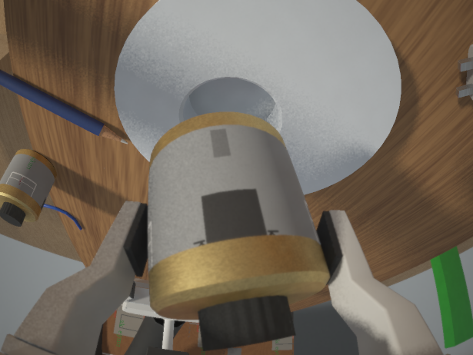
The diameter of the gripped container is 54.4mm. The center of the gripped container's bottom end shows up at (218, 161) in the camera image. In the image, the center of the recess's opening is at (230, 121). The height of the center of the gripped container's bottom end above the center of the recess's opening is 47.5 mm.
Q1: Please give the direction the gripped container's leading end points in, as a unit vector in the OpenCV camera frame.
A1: [-0.16, -0.80, 0.58]
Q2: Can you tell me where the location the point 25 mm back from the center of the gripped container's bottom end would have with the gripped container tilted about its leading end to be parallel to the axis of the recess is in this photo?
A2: (212, 216)
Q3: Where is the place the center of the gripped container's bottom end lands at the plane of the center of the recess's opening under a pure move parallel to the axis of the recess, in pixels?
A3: (226, 93)
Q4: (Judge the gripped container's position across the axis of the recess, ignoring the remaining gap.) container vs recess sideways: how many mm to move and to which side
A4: 3.9 mm, right
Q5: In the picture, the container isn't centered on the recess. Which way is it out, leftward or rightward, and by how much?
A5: Leftward, 3.9 mm
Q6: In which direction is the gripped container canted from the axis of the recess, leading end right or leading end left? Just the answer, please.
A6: Left
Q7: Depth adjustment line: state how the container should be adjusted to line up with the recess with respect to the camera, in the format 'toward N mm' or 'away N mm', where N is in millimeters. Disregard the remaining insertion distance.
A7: away 19.2 mm
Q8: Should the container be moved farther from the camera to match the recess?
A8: Yes
